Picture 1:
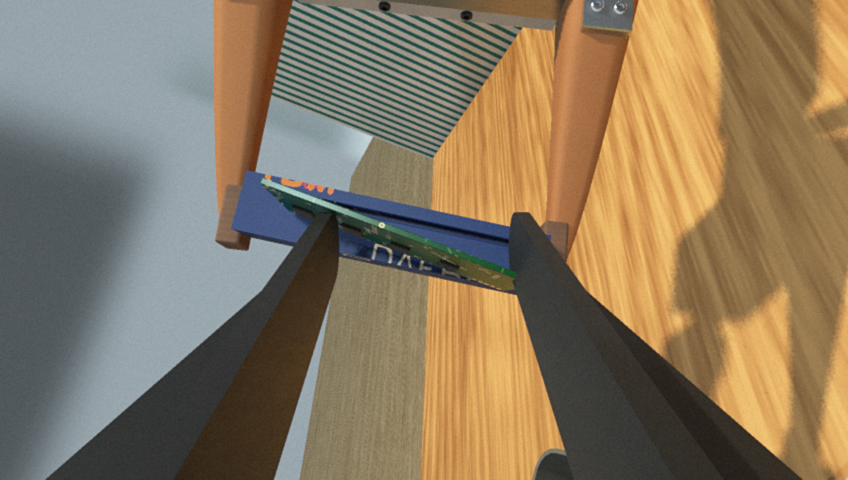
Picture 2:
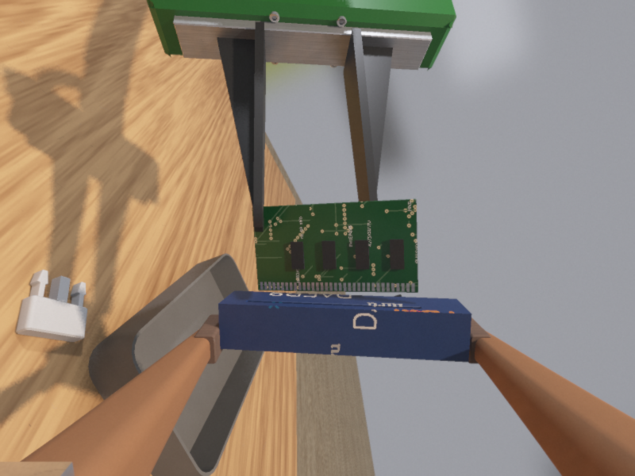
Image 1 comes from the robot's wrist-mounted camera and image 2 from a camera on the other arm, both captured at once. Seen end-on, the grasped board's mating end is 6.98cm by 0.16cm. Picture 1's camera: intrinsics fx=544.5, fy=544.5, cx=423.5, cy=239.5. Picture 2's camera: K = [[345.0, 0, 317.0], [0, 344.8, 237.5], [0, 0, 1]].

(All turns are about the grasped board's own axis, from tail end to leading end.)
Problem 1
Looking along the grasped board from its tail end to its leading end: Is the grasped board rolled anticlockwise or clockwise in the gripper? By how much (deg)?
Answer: 20° clockwise
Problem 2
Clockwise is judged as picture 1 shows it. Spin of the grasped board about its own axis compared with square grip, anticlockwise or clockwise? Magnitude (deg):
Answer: 20° clockwise
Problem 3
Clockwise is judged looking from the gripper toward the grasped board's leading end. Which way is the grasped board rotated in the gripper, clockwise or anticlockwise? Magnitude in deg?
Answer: 20° clockwise
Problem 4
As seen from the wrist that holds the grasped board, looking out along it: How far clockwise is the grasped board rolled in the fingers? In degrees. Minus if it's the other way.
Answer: 20
